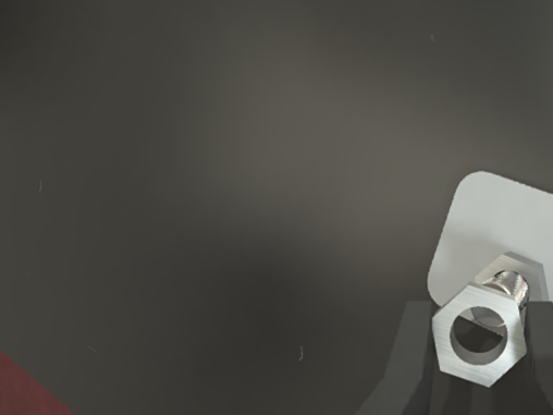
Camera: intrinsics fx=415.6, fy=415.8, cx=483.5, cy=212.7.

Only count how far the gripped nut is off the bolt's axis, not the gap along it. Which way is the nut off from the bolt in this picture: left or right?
left

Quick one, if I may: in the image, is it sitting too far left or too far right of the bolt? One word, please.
left

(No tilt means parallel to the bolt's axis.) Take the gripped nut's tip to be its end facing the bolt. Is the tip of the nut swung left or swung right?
It's swung left.

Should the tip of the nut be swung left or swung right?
It should be swung right.

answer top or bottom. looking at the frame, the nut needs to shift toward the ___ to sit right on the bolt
top

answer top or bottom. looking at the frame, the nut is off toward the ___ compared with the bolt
bottom

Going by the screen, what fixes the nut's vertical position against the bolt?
Bring it higher

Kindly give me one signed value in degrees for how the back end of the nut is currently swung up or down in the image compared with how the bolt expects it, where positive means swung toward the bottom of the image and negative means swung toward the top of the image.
-5°

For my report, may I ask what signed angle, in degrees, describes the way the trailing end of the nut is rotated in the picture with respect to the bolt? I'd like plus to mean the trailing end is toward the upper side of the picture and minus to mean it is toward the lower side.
+5°

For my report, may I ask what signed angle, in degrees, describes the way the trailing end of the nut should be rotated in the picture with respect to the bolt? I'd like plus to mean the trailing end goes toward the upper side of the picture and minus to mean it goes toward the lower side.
-5°
